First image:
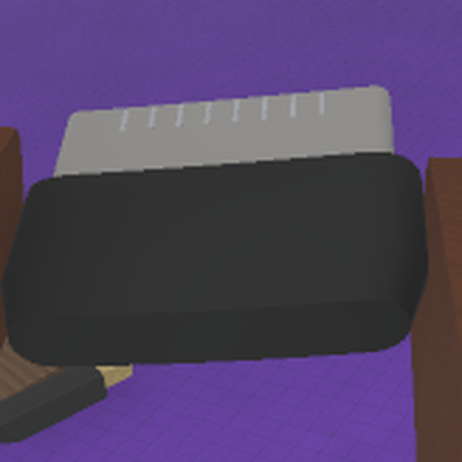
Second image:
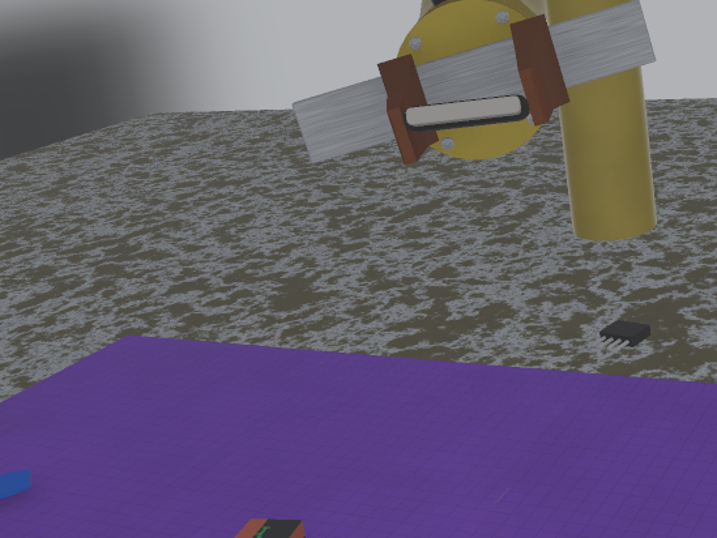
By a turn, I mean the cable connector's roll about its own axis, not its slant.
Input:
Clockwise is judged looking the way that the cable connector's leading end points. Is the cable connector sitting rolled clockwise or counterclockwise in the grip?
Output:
counterclockwise
